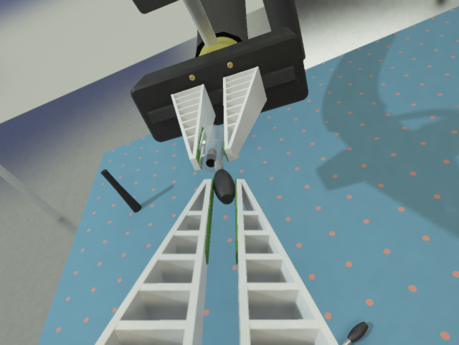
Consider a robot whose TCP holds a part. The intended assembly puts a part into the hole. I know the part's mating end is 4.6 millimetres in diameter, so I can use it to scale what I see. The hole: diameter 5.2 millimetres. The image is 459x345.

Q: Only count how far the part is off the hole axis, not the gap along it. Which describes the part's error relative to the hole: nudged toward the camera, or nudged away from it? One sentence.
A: It's nudged toward the camera.
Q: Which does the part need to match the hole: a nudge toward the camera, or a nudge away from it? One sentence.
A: It needs a nudge away from the camera.
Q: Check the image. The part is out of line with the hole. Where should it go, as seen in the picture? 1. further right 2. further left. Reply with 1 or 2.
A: 2
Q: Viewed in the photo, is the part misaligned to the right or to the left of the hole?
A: Right
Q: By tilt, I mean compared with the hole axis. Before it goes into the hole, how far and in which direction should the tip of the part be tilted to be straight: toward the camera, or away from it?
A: 5.7° toward the camera
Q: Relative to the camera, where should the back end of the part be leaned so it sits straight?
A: Away from the camera
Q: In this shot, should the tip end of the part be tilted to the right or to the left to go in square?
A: It should be tilted to the right.
